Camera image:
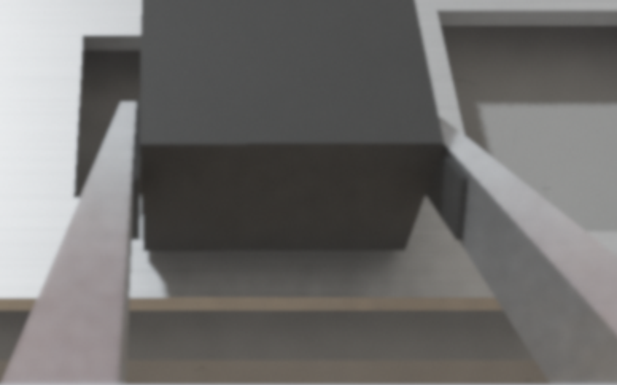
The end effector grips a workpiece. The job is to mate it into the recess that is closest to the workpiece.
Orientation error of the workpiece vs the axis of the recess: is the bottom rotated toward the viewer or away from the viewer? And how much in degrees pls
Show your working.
If it were straight, the workpiece would be seen about 34° from end-on
It's seen about 34° from end-on
Its top leans 34 - 34 = 0°
Final answer: 0 deg
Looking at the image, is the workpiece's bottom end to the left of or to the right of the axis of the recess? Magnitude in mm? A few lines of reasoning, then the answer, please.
Bottom at (267, 167), recess at (208, 111)
Gap along the axis ≈ 1.7 mm
Pushed straight in, it lands at (266, 172)
Its miss has a component of 64.5 px to the right
Scale that way ≈ 5.1 px/mm
Offset = 64.5 / 5.1 = 12.6 mm
Final answer: right, 12.6 mm
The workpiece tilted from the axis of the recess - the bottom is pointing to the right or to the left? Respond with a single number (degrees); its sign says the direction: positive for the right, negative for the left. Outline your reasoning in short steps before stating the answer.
Bottom at (267, 167)
30 mm back along its center line: (281, 69)
If it were straight, that would be at (282, 68)
The difference has a component of 1.0 px to the left
At about 5.96 px/mm, that's 1.0 / 5.96 = 0.2 mm
Its top leans asin(0.2 / 30) = 0° that way
Final answer: 0
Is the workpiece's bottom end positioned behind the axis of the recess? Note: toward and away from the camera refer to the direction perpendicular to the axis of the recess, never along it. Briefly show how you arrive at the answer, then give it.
Bottom at (267, 167), recess at (208, 111)
Gap along the axis ≈ 1.7 mm
Pushed straight in, it lands at (266, 172)
Its miss has a component of 54.4 px toward the viewer
Scale that way ≈ 4.13 px/mm
Offset = 54.4 / 4.13 = 13.2 mm
Final answer: no
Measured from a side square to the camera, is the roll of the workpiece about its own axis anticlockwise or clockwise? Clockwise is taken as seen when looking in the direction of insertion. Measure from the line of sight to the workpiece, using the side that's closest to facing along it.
anticlockwise
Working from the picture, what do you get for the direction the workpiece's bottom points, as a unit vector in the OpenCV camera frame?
[0.01, 0.62, 0.79]
